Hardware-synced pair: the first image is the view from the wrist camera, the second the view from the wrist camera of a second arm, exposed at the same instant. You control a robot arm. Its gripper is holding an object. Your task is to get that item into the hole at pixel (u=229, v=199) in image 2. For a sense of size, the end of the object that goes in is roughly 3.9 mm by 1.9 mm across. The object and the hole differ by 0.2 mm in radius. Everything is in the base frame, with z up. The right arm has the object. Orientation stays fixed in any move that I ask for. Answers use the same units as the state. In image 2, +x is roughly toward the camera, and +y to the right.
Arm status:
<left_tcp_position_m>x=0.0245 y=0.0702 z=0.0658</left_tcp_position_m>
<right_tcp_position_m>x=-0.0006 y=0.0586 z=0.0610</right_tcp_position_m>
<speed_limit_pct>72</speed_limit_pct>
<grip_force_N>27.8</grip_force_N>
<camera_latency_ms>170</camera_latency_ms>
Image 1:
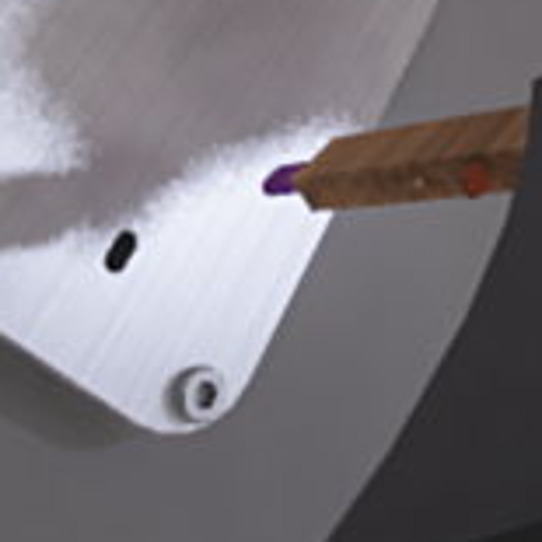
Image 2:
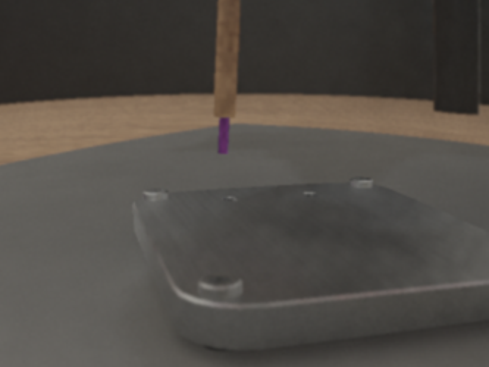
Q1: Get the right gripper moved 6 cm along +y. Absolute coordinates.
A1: x=-0.0006 y=0.1186 z=0.0610
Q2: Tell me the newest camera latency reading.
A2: 170 ms
